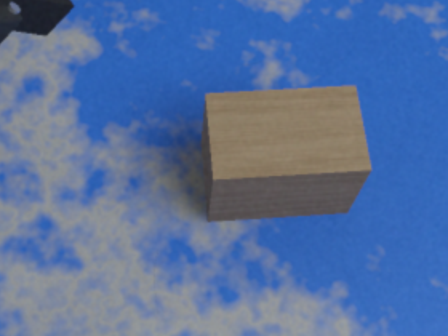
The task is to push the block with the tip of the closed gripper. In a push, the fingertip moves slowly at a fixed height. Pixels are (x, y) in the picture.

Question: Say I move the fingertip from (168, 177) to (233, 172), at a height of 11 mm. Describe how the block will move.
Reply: It slides along with almost no turn.
